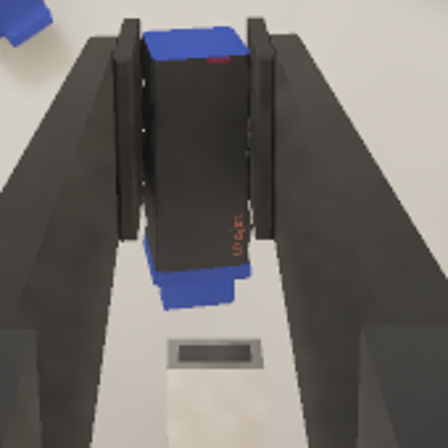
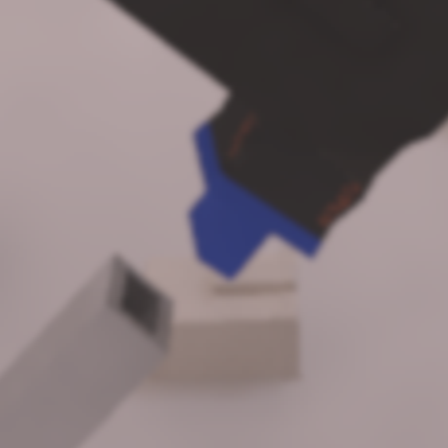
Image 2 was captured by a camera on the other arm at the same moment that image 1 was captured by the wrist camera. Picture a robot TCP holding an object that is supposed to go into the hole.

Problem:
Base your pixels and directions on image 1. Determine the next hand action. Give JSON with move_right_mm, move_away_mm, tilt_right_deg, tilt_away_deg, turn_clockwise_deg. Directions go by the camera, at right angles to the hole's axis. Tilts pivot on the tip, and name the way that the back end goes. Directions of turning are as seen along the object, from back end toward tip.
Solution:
{"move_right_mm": 2.3, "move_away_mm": -1.4, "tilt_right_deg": 0, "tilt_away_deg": 4, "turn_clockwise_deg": 10}
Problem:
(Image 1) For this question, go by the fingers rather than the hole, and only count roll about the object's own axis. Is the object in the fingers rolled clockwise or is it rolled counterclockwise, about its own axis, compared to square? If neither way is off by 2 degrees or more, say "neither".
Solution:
counterclockwise
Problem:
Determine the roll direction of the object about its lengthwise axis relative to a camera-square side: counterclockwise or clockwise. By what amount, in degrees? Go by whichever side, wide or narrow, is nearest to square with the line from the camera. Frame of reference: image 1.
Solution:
10 degrees counterclockwise
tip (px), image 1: (196, 299)
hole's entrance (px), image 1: (214, 353)
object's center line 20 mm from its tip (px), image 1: (195, 153)
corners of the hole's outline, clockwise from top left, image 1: (178, 345), (250, 344), (252, 362), (178, 362)
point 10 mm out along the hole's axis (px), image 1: (214, 280)
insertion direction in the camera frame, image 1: [0.02, 0.98, 0.22]
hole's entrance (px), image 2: (141, 302)
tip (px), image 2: (208, 247)
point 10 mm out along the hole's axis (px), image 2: (220, 218)
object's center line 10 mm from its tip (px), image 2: (283, 157)
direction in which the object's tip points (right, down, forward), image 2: [-0.60, 0.70, 0.39]
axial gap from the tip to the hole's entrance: 6.7 mm
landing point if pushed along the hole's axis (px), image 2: (155, 303)
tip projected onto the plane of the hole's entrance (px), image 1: (196, 347)
